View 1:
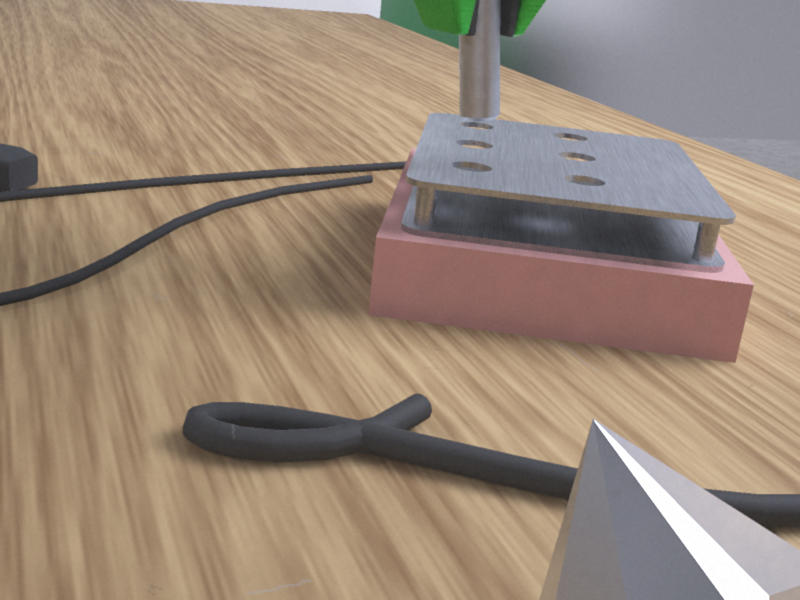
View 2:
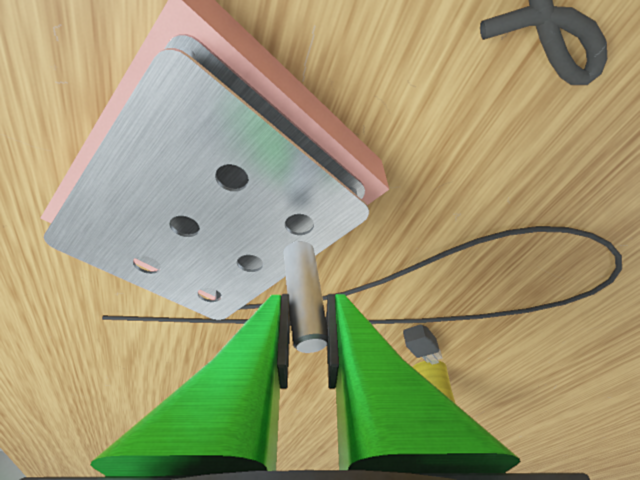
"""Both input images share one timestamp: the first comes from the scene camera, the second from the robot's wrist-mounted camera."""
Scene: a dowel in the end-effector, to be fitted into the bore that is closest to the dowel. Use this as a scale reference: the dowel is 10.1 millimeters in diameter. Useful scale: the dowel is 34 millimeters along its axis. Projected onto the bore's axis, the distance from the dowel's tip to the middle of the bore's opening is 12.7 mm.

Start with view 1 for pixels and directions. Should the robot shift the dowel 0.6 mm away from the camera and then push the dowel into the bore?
Not yet. Swing the dowel's rear end 8° right and 2° away from the camera, pivoting on its tip. Then make that move, and slide it straight in.
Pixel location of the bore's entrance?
(471, 166)
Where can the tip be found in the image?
(479, 118)
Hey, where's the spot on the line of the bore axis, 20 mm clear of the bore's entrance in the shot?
(481, 88)
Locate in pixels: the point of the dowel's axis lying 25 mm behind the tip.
(479, 16)
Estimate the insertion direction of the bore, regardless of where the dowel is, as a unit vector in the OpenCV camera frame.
[-0.10, 0.93, 0.35]
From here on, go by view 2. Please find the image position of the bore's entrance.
(299, 224)
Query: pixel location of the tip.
(298, 249)
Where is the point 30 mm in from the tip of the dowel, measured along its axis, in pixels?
(309, 332)
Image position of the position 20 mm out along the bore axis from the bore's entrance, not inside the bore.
(297, 267)
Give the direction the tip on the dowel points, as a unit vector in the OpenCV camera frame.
[-0.13, -0.73, 0.67]
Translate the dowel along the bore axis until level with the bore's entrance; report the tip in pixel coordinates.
(299, 223)
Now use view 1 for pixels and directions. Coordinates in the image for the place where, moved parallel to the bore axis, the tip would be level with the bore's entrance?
(473, 167)
